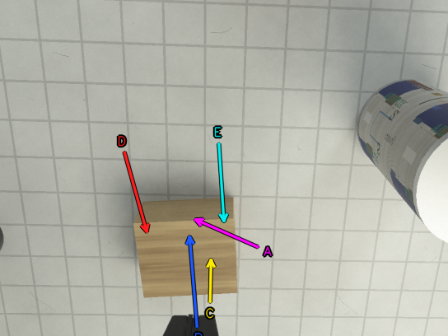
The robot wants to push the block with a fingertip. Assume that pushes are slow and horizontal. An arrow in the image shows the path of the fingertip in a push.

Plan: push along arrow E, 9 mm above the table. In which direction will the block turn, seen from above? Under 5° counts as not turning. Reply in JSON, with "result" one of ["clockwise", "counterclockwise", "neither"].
{"result": "clockwise"}
